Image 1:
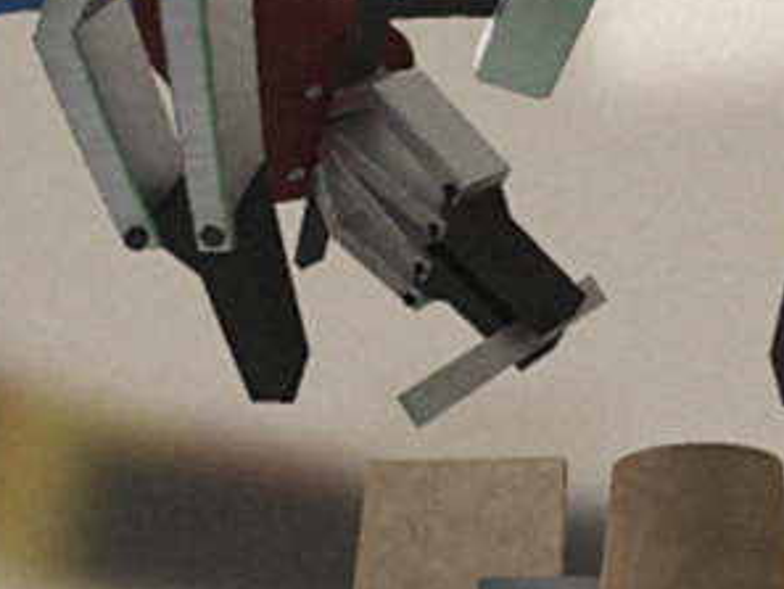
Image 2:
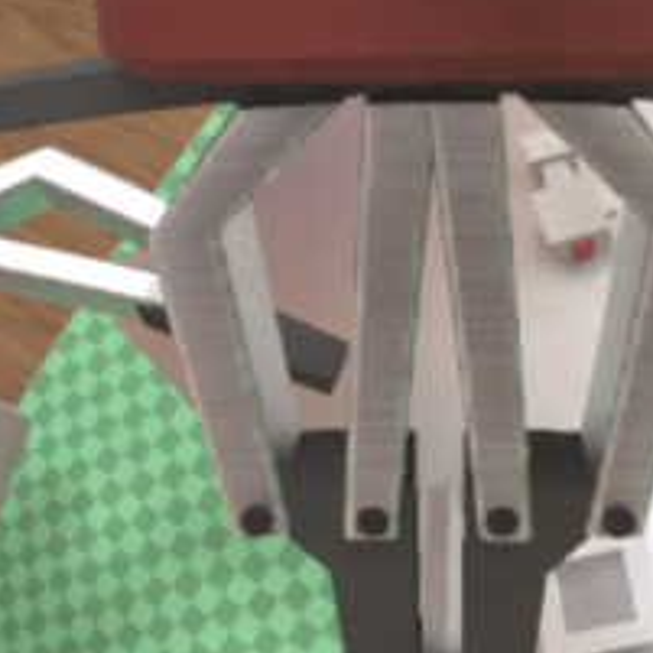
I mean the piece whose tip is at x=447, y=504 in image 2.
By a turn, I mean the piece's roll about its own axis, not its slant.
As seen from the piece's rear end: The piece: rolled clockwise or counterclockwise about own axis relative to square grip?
counterclockwise
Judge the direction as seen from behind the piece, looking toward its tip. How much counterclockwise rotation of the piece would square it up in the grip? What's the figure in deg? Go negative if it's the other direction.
-18.2
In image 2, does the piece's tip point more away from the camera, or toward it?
away
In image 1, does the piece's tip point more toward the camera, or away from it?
toward
